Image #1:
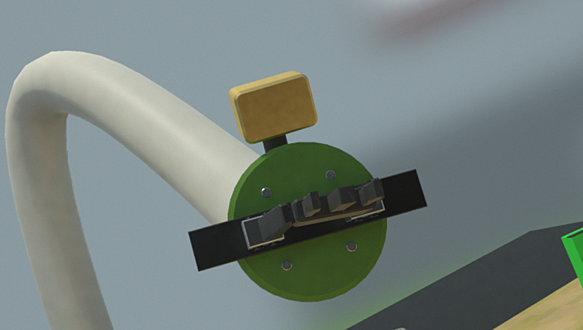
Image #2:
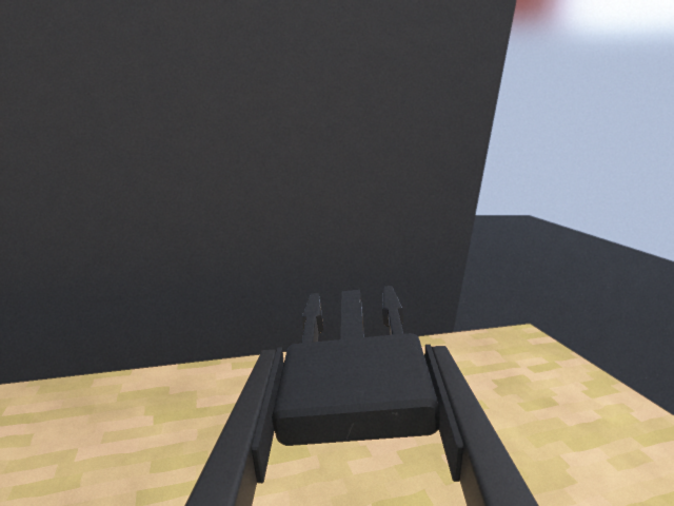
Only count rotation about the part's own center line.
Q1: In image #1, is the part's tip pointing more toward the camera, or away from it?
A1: toward
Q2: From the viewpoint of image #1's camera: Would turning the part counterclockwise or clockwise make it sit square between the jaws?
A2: counterclockwise
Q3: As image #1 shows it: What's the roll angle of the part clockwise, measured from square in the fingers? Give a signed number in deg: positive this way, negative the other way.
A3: 4.6
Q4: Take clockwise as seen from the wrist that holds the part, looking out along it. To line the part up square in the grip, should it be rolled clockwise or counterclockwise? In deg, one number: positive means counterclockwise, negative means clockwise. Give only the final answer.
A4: -4.6
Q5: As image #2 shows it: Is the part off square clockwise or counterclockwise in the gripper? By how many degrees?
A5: 4.6° counterclockwise
